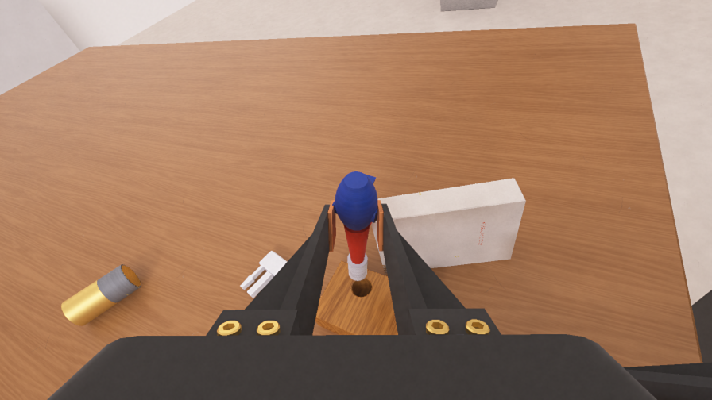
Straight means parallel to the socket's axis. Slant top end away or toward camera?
away
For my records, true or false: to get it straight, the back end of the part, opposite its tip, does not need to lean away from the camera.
False
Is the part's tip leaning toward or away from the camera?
It's leaning away from the camera.
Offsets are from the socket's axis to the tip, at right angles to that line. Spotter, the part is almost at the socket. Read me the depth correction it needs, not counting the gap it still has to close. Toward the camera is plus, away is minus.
+6 mm
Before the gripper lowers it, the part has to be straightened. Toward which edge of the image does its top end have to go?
Left
